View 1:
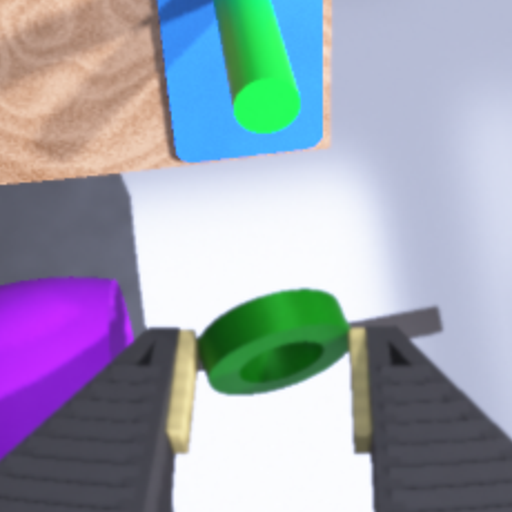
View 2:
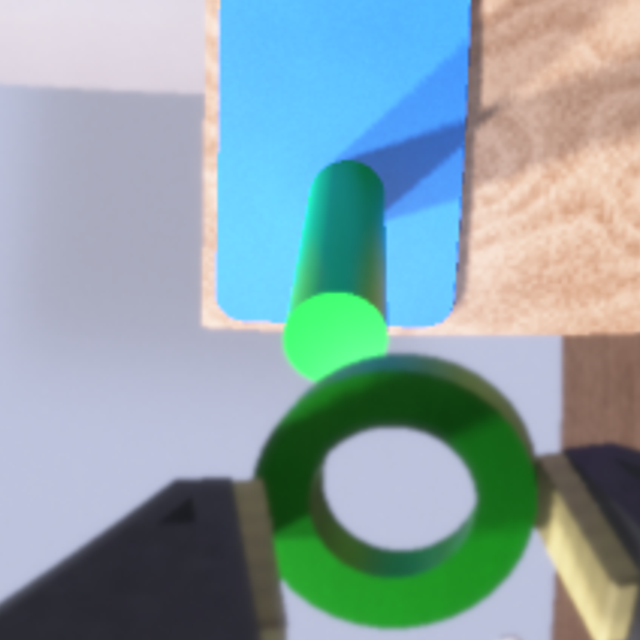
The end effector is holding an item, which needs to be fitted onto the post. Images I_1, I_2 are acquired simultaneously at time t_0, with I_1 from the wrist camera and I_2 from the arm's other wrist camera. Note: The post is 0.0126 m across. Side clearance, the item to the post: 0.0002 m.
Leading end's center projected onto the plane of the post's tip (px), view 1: (233, 144)
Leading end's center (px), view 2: (401, 479)
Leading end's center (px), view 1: (268, 326)
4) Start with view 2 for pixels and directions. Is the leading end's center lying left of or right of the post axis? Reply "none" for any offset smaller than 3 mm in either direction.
Right
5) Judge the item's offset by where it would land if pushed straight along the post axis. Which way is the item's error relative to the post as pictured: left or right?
Right
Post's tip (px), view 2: (335, 339)
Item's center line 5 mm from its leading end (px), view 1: (279, 355)
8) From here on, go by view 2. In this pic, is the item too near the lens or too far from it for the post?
Too near
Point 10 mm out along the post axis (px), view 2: (331, 376)
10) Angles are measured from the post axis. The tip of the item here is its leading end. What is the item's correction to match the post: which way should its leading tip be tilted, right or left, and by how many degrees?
Left, 8 degrees
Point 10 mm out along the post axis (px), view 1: (275, 140)
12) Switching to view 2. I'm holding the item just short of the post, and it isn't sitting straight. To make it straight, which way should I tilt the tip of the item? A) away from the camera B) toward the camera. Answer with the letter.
B
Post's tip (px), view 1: (267, 106)
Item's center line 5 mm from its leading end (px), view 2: (393, 499)
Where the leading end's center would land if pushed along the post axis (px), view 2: (396, 281)
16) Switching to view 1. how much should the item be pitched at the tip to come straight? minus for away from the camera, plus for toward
-14°
